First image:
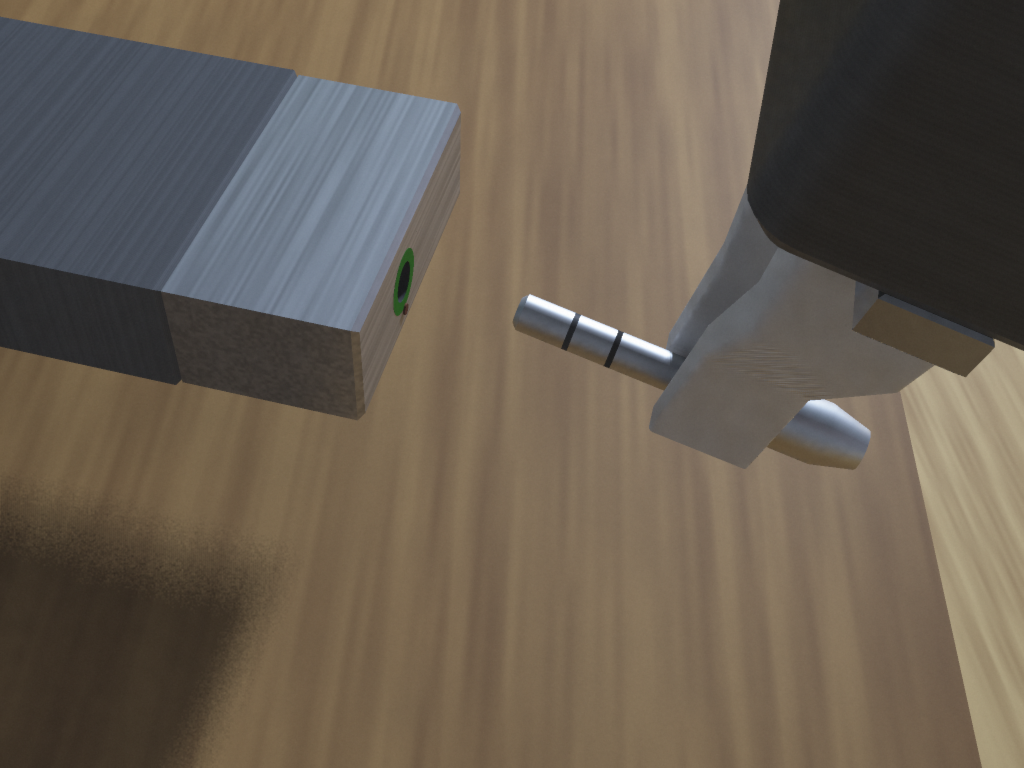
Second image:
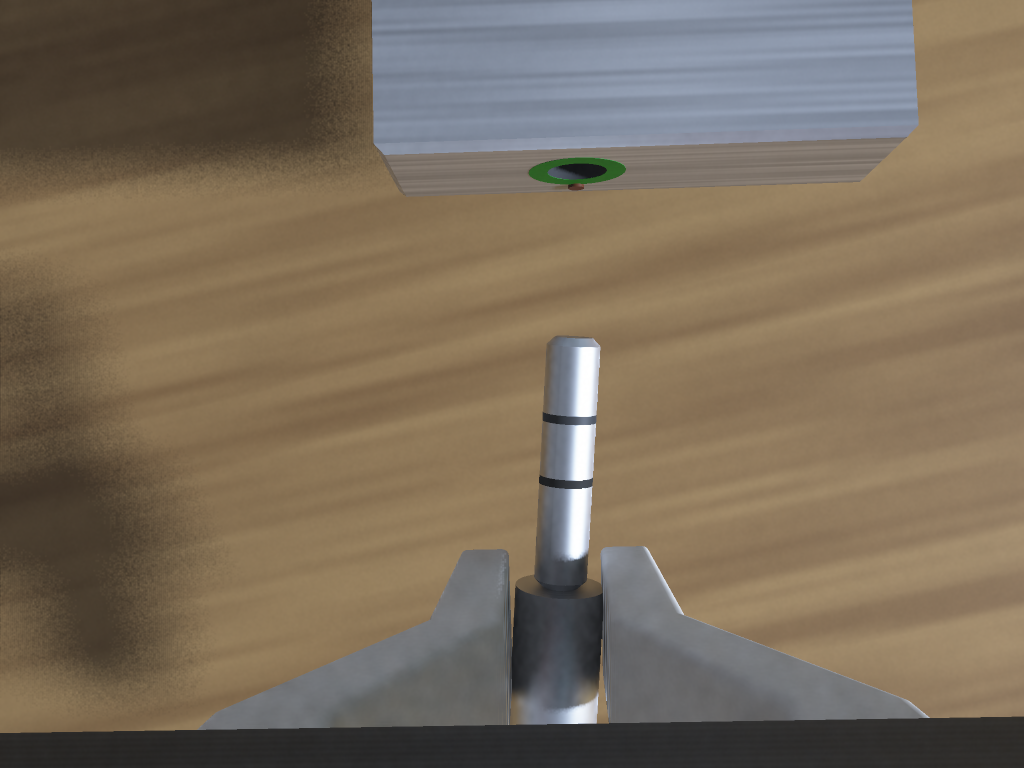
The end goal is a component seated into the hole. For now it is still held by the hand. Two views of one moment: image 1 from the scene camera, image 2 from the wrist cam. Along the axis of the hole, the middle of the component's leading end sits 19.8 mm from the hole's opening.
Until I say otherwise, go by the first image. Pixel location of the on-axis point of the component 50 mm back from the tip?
(801, 425)
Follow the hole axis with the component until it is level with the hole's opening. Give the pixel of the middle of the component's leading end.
(402, 286)
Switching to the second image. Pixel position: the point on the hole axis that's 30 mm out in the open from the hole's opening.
(584, 423)
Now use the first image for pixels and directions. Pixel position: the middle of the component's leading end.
(517, 310)
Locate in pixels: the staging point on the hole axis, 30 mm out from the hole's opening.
(579, 317)
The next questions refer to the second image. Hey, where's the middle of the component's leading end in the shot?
(573, 337)
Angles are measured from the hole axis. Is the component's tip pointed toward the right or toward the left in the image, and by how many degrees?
Toward the right, 5°
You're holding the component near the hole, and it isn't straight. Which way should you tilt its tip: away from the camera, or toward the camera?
away
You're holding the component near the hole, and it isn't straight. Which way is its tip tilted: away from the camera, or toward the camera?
toward
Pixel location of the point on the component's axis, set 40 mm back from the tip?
(555, 666)
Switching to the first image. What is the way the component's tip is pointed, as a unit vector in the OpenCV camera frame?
[-0.92, -0.38, 0.04]
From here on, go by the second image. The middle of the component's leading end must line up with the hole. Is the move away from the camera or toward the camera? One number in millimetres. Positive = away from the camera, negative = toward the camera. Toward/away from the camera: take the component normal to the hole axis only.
-0.2
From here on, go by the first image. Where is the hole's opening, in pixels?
(403, 281)
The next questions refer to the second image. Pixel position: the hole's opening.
(577, 171)
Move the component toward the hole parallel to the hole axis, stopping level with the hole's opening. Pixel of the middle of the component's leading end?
(569, 172)
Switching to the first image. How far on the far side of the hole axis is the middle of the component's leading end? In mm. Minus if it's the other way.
-0.5
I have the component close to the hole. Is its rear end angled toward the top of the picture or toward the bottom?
Bottom
